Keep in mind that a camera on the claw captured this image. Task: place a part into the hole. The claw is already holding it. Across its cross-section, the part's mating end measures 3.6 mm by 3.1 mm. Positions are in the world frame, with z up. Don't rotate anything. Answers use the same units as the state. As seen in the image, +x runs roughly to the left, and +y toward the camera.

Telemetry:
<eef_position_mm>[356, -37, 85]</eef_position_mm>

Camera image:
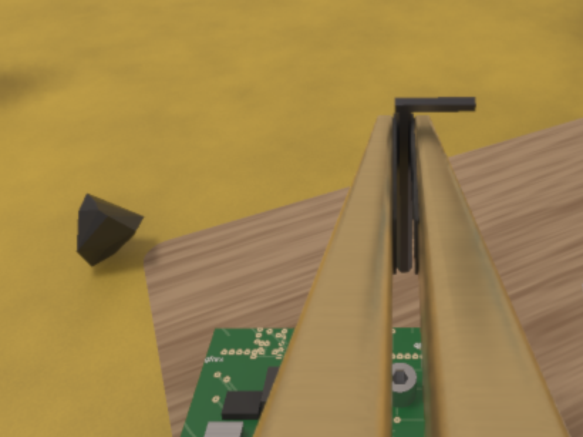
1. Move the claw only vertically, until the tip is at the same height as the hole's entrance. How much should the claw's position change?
[0, 0, -33]
